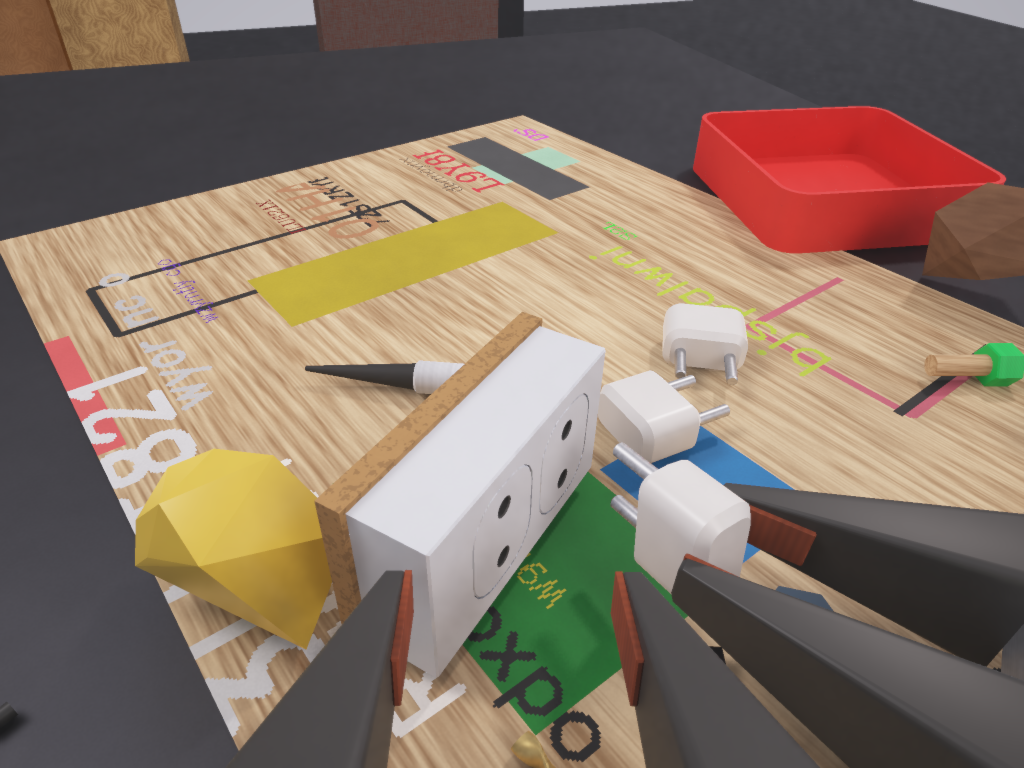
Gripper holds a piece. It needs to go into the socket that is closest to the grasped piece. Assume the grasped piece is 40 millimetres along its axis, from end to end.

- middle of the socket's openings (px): (564, 454)
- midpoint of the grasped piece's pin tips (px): (616, 475)
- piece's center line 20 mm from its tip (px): (667, 516)
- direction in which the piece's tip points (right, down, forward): [-0.55, -0.46, 0.70]
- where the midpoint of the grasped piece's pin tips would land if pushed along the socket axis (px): (564, 453)
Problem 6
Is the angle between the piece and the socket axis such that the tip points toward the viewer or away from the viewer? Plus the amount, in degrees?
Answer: 22° away
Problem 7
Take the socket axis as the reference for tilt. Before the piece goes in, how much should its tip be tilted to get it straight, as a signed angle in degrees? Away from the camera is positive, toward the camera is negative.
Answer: -22°
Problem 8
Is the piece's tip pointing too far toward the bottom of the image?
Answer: No
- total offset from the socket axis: 0.3 mm
